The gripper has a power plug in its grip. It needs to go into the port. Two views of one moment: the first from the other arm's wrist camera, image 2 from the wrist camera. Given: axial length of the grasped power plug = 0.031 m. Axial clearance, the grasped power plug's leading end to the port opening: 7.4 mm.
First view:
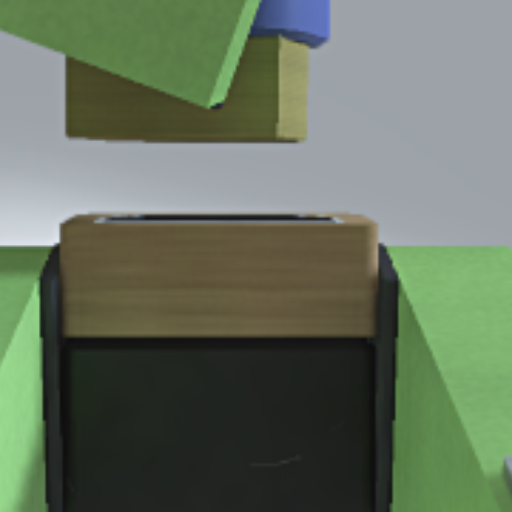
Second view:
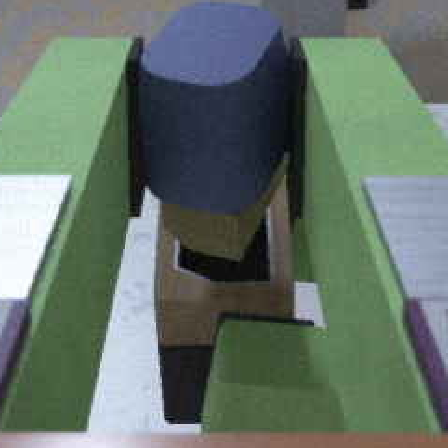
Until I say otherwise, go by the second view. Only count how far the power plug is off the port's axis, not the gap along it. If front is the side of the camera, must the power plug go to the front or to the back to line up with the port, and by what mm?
To the back, 2 mm.
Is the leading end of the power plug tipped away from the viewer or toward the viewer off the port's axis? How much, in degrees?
Toward, 1 degree
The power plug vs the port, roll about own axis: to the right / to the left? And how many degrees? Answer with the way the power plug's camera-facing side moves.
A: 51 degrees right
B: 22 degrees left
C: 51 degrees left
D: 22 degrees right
B
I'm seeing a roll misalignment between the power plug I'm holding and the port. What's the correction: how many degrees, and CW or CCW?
22° CCW
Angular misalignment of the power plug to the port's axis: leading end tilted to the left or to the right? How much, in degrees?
Right, 2 degrees
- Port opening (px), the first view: [219, 218]
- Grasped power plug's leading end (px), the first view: [196, 140]
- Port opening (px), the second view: [223, 232]
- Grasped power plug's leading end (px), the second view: [223, 206]
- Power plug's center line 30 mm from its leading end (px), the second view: [211, 43]
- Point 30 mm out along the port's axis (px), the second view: [219, 80]
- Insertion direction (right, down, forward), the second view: [0.03, 0.81, 0.59]
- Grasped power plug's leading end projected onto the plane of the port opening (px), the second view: [223, 241]
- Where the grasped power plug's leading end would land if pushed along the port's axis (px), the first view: [196, 218]
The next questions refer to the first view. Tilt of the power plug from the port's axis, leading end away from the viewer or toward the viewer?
Toward
